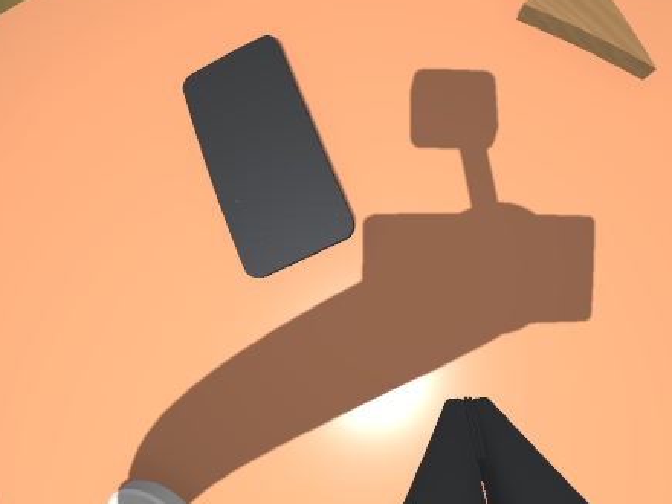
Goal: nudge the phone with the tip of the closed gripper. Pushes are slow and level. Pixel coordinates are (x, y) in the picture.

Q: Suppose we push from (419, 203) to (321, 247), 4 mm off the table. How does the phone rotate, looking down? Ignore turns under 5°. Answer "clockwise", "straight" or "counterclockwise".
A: clockwise
